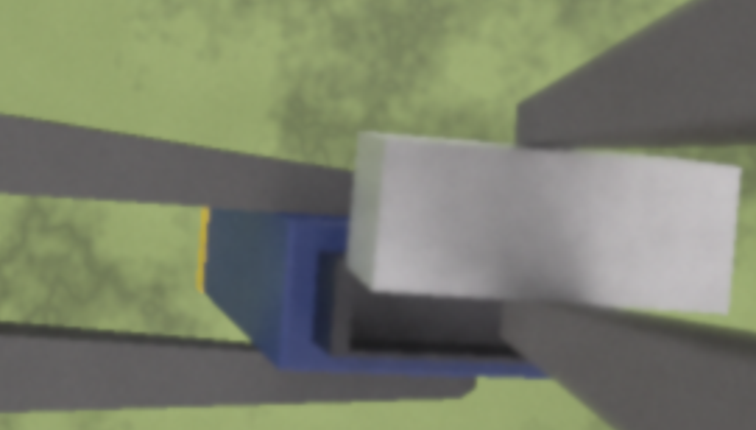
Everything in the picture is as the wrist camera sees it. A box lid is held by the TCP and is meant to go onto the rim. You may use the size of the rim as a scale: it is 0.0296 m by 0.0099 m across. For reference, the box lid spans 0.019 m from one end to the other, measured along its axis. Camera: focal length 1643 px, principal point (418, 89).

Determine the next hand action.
Tilt the box lid's tail end 2.7° toward the top of the picture and 2.4° to the far side, pivoting on its leading end. Shift the box lid 11.2 mm toward the bottom of the picture. Then slide it straight on.
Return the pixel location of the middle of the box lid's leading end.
(513, 211)
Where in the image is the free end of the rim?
(475, 314)
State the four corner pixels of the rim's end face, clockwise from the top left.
(337, 258), (614, 272), (608, 367), (330, 357)
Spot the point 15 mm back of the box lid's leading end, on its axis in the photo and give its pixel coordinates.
(549, 223)
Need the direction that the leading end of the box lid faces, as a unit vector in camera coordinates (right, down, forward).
[-0.17, 0.00, 0.99]
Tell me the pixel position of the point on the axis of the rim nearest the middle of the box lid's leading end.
(482, 317)
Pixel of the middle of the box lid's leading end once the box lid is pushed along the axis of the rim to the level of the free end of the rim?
(505, 209)
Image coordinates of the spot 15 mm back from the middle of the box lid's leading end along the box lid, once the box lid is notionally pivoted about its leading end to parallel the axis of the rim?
(557, 218)
